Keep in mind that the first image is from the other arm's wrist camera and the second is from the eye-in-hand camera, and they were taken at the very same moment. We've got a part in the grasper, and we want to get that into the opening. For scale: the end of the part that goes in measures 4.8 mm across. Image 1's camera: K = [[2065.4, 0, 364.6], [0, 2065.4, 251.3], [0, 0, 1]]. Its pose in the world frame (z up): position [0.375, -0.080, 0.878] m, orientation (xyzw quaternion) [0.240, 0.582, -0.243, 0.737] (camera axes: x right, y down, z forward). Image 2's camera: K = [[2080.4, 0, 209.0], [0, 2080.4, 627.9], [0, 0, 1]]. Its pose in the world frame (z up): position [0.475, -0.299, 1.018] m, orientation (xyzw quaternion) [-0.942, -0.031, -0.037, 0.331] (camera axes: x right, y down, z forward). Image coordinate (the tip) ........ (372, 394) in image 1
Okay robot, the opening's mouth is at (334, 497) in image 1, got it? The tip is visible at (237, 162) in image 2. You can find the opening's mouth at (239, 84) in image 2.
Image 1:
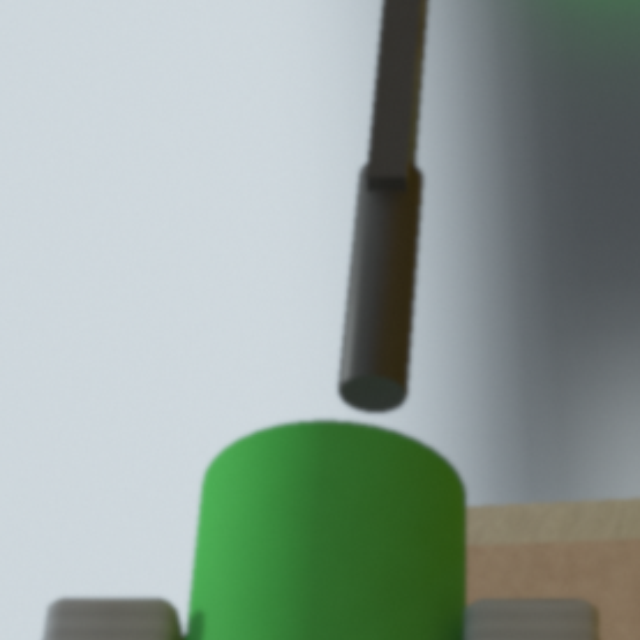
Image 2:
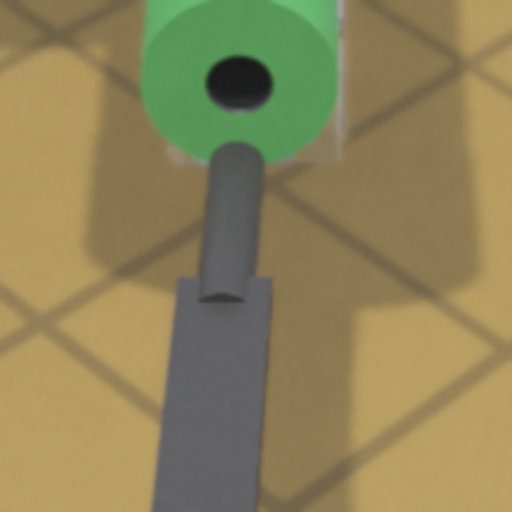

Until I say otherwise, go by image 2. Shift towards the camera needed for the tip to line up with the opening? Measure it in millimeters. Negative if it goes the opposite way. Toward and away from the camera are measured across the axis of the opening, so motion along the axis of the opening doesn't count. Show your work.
Image 2: tip at (237, 162), opening at (239, 84)
Image 1: tip at (372, 394), opening at (334, 497)
Let g be the gap along the axis, d the offset away from image 2's camera, and s the offset to the right in image 2
s ≈ 0.1 mm
In image 2 it looks 6.3 mm out along the axis: 0.56 g + 0.83 d = 6.3
In image 1 it looks 6.9 mm out along the axis: 0.83 g + 0.1 d - 0.54 s = 6.9
Solving: g = 8.1 mm, d = 2.1 mm
Answer: 2.1
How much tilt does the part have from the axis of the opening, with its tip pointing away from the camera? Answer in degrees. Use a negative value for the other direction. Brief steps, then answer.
If it were straight, the part would be seen about 36° from end-on
It's seen about 39° from end-on
Its tail end leans 39 - 36 = 3° further from the camera, so its tip points nearer to the camera
Answer: -3
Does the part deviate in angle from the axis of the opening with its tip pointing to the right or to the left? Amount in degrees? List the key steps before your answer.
Tip at (237, 162)
30 mm back along its center line: (213, 418)
If it were straight, that would be at (229, 407)
The difference has a component of 15.3 px to the left
At about 13.44 px/mm, that's 15.3 / 13.44 = 1.1 mm
Its tail end leans asin(1.1 / 30) = 2° that way, so its tip points to the right
Answer: 2° right
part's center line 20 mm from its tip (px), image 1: (392, 165)
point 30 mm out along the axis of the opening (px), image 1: (353, 154)
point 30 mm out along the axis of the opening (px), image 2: (231, 314)
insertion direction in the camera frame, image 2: [0.03, -0.75, 0.66]
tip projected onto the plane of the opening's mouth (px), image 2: (239, 106)
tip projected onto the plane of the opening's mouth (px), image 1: (368, 496)
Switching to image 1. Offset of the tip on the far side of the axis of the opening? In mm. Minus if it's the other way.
-0.3
